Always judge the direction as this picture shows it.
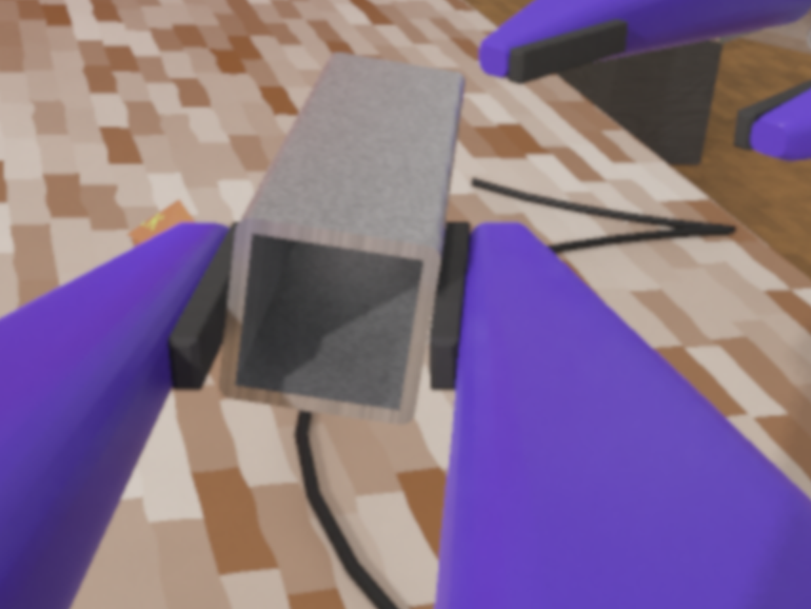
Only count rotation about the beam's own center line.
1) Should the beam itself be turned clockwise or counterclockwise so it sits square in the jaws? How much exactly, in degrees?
10 deg counterclockwise
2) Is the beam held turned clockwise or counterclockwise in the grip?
clockwise
